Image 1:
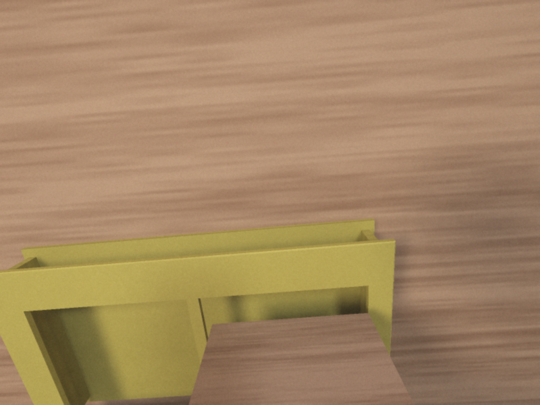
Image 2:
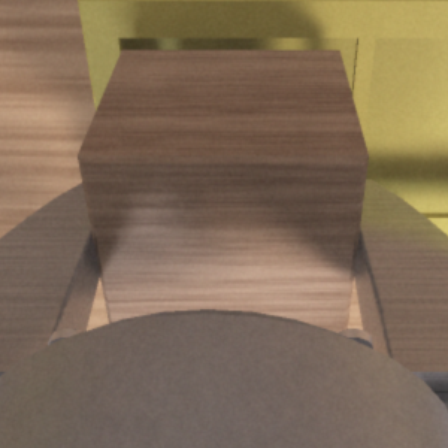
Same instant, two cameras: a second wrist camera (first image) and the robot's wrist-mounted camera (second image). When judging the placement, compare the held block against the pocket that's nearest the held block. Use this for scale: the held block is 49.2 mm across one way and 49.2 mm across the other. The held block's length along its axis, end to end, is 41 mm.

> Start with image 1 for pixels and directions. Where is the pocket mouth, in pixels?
x=288, y=358
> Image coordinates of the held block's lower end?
x=294, y=375
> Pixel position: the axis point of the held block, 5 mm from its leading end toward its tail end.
x=295, y=389
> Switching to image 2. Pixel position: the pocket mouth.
x=239, y=136
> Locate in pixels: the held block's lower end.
x=232, y=136
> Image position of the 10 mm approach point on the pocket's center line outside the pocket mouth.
x=239, y=160
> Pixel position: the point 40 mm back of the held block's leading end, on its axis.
x=226, y=258
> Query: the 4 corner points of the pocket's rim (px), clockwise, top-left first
x=118, y=37, x=358, y=37, x=340, y=217, x=141, y=217
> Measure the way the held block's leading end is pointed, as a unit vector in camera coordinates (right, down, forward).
[0.00, -0.51, 0.86]
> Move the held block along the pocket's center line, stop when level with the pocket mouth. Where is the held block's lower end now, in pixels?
x=233, y=127
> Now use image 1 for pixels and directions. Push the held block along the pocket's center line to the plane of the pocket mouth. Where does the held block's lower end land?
x=293, y=364
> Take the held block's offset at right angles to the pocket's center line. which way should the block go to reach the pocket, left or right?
left
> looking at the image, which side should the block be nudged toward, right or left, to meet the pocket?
left
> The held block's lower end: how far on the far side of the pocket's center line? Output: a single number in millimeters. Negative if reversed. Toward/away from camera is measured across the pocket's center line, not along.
+3
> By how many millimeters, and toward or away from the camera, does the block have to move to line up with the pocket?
3 mm toward the camera.
